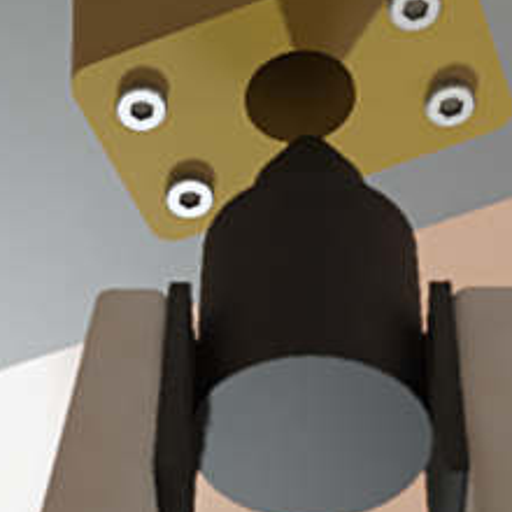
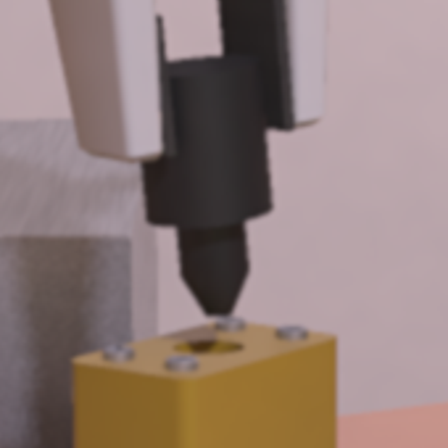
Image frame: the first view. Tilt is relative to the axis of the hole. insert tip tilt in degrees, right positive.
5.4

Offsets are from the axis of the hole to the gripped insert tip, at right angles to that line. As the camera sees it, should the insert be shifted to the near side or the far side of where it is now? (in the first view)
the near side

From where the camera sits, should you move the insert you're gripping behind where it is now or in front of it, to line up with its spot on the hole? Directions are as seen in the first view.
In front

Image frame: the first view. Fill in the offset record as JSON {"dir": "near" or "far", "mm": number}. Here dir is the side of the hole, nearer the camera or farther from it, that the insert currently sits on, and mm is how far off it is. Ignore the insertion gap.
{"dir": "far", "mm": 2.4}
